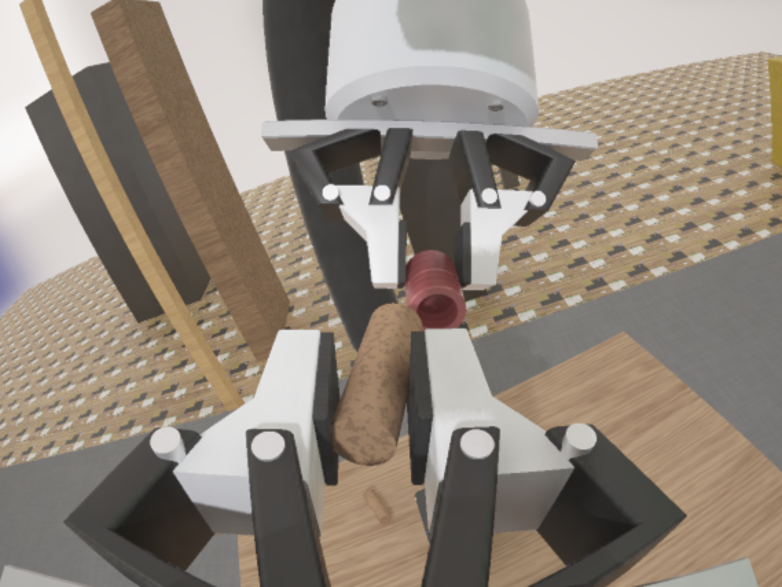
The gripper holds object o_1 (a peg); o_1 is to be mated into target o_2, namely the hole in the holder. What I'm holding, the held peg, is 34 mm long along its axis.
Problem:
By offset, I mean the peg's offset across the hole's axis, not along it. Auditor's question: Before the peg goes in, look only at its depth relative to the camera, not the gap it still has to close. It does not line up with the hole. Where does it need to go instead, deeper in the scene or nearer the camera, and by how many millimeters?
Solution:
Deeper in the scene, 17 mm
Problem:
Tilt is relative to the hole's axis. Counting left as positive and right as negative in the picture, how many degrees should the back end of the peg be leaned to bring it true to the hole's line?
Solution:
-11°
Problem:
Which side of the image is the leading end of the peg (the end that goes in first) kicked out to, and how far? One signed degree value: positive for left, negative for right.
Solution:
-11°
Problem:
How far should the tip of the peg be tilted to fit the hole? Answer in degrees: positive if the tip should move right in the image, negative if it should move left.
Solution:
-11°
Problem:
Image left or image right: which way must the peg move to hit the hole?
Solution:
Image right
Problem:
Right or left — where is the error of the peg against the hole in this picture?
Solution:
Left
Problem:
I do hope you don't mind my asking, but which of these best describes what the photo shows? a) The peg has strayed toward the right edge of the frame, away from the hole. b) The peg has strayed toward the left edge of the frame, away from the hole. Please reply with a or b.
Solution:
b
